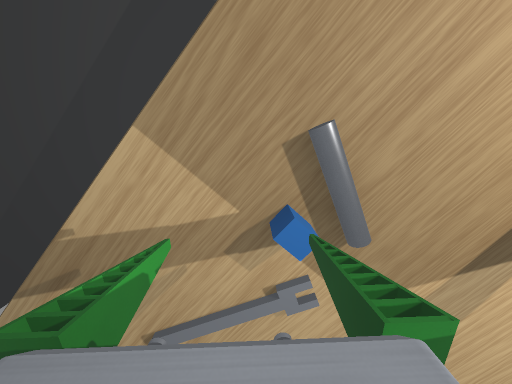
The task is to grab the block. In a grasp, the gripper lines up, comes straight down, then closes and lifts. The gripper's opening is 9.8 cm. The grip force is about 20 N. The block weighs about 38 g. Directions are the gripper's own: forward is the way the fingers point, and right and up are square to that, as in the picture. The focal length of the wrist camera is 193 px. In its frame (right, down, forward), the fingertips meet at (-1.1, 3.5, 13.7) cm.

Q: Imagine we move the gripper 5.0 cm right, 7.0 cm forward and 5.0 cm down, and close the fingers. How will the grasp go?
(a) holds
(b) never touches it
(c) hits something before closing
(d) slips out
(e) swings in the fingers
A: d

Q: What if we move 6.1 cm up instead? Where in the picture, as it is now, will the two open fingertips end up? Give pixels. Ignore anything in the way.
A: (155, 154) and (314, 150)

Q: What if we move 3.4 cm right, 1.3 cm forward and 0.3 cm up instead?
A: (221, 228) and (348, 224)

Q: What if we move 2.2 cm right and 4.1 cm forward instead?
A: (212, 218) and (319, 214)

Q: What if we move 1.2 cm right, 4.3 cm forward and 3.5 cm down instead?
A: (205, 251) and (306, 247)

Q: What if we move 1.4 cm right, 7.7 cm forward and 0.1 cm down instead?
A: (211, 206) and (301, 203)

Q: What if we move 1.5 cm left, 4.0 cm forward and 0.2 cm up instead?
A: (171, 218) and (280, 215)

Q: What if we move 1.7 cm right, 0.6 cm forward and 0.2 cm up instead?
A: (197, 235) and (329, 230)

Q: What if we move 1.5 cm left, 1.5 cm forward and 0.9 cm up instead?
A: (156, 222) and (284, 218)
